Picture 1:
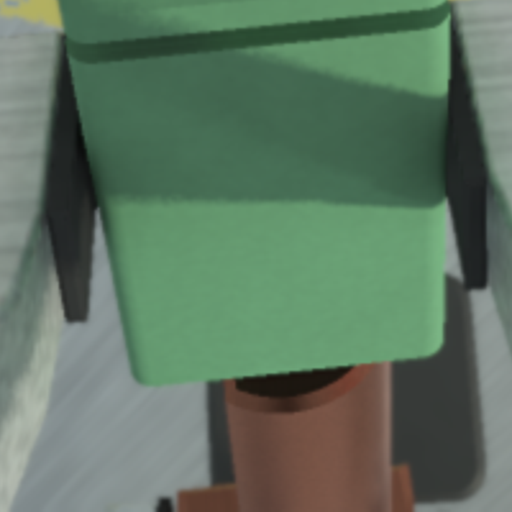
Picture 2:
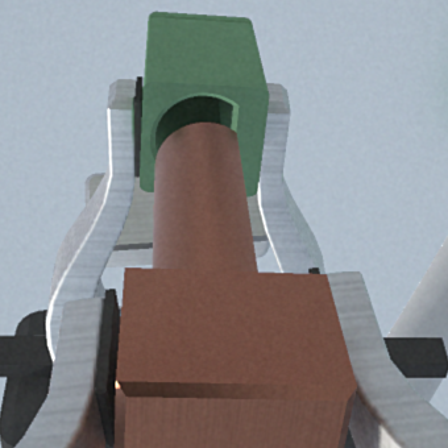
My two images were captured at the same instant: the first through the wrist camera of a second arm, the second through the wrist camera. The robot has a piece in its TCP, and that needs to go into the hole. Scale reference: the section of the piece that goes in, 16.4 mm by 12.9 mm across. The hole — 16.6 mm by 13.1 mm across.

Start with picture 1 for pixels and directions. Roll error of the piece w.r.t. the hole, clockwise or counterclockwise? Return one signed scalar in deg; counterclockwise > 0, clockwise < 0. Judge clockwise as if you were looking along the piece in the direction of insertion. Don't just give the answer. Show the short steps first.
Across its tip, its midline runs from x=206, y=316 to x=355, y=300
Matched to the hole, that would run from x=206, y=316 to x=355, y=300
So it's rolled about 0°
Answer: 0

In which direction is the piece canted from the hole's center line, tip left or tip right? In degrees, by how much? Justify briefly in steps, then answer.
Tip at x=280, y=308
30 mm back along its center line: x=297, y=506
If it were straight, that would be at x=298, y=506
The difference has a component of 1.3 px left
At about 11.51 px/mm, that's 1.3 / 11.51 = 0.1 mm
Its rear end leans asin(0.1 / 30) = 0° that way
Answer: 0°

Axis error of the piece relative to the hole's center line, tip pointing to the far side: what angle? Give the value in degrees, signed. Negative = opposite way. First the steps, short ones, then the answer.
Tip at x=280, y=308
30 mm back along its center line: x=297, y=506
If it were straight, that would be at x=298, y=506
The difference has a component of 0.6 px to the far side
At about 11.02 px/mm, that's 0.6 / 11.02 = 0.1 mm
Its rear end leans asin(0.1 / 30) = 0° that way
Answer: 0
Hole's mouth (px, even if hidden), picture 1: x=275, y=239
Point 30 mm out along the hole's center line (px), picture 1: x=294, y=455
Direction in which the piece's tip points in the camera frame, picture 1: [-0.05, -0.76, -0.65]
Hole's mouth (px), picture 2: x=202, y=141
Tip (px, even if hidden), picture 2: x=204, y=165
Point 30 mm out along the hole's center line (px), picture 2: x=209, y=235
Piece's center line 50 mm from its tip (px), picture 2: x=220, y=370
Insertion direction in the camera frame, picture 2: [-0.06, -0.51, 0.86]
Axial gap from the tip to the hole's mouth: 8.7 mm
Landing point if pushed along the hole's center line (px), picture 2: x=203, y=141
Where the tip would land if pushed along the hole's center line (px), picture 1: x=274, y=239
